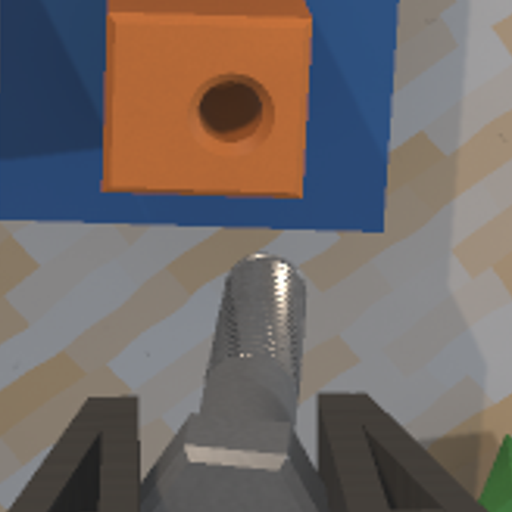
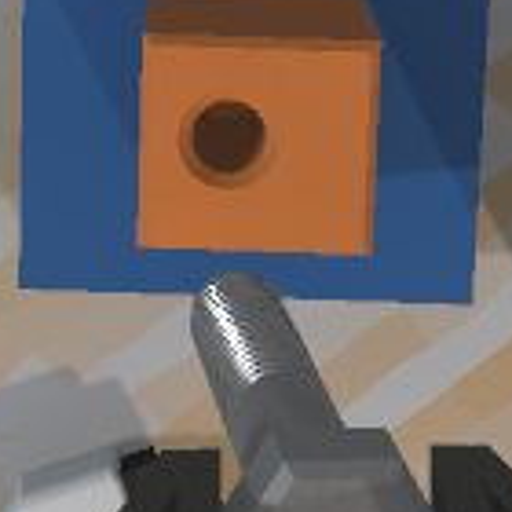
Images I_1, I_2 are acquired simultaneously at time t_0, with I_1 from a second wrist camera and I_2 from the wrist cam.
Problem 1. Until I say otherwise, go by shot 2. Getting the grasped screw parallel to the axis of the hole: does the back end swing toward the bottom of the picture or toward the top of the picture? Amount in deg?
0 degrees
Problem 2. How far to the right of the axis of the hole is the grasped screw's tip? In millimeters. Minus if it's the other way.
+0.1
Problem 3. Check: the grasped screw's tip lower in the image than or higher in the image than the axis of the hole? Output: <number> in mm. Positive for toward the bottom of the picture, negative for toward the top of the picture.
0.0
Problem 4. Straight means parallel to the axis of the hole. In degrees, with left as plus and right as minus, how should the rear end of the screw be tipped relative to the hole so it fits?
+8°
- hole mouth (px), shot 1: [231, 115]
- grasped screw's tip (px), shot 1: [265, 290]
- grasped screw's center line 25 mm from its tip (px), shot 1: [252, 383]
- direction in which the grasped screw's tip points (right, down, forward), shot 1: [0.17, -0.22, 0.96]
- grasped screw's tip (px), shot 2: [235, 315]
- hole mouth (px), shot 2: [228, 139]
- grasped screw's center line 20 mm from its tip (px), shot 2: [266, 388]
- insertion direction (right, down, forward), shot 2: [0.03, -0.16, 0.99]
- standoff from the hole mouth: 71.3 mm
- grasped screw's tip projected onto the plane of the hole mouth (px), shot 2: [229, 139]
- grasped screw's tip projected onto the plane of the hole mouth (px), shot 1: [230, 115]
